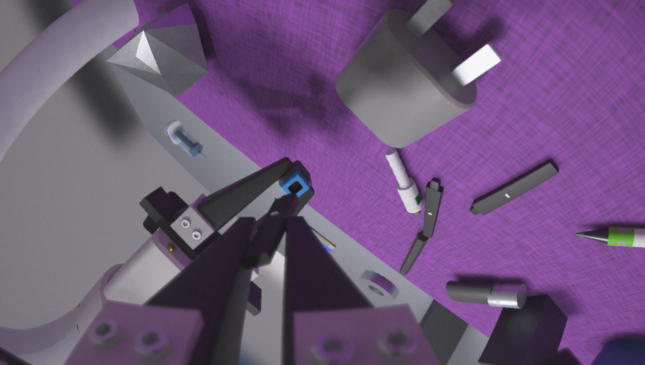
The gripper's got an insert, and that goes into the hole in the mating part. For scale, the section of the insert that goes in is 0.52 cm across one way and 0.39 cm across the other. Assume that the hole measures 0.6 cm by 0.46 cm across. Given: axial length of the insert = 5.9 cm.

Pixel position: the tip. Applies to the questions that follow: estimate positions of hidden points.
[288, 197]
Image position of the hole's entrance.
[295, 187]
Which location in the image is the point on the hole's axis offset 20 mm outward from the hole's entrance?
[295, 203]
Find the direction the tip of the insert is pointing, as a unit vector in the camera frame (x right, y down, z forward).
[0.02, -0.21, 0.98]
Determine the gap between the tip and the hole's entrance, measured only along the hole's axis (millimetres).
10.9 mm
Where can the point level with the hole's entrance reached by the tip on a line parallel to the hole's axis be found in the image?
[289, 189]
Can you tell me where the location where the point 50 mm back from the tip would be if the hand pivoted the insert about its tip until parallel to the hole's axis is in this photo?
[285, 260]
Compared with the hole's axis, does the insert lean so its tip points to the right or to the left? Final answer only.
right
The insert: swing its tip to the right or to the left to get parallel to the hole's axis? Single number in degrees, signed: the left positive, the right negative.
7
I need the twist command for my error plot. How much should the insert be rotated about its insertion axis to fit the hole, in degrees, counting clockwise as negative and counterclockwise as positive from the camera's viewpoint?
20°
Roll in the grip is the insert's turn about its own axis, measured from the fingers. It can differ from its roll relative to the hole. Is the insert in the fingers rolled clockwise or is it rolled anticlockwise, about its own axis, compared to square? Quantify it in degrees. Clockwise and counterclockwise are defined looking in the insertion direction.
anticlockwise, 18°
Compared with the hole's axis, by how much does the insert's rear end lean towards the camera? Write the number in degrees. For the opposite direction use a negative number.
5
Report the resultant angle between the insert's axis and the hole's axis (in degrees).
8°
